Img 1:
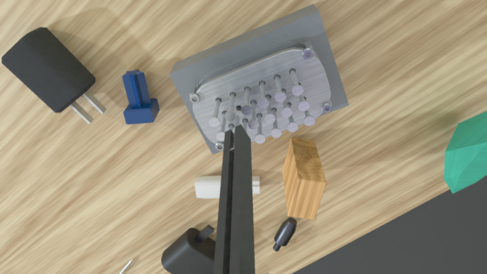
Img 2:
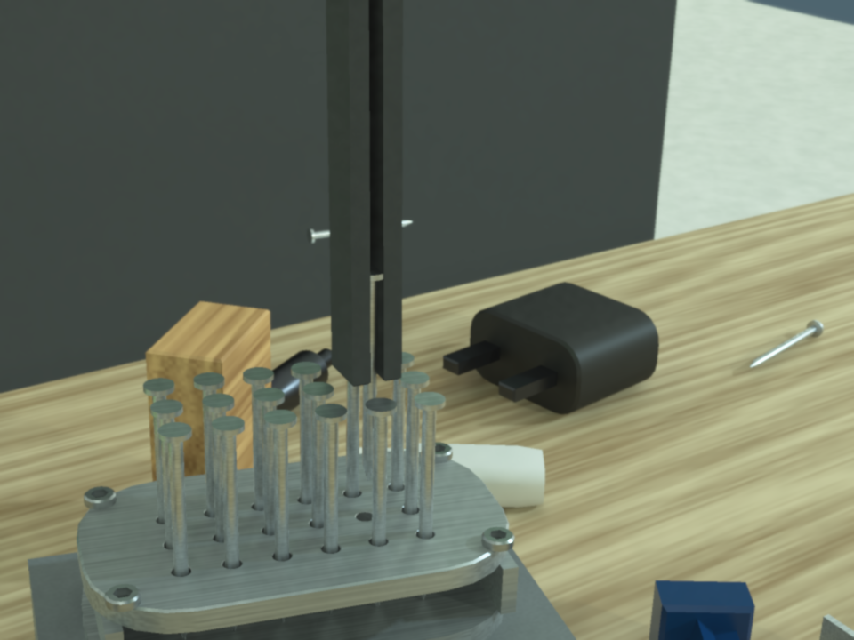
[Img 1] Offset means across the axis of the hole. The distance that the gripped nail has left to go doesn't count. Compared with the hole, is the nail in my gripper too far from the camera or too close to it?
It's too far from the camera.
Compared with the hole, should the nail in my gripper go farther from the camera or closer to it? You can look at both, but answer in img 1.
It should go closer to the camera.
